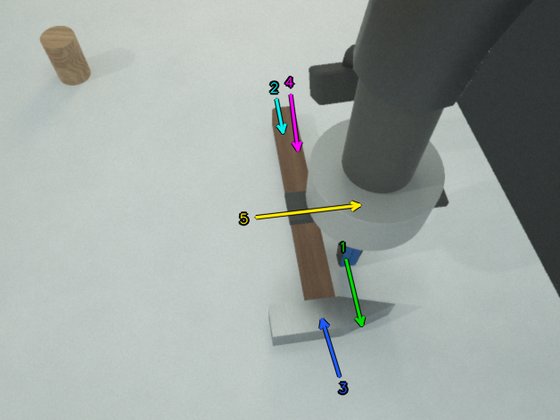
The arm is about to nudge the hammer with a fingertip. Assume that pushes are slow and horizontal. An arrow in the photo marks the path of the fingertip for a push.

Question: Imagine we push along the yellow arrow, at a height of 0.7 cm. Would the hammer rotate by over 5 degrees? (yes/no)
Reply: yes
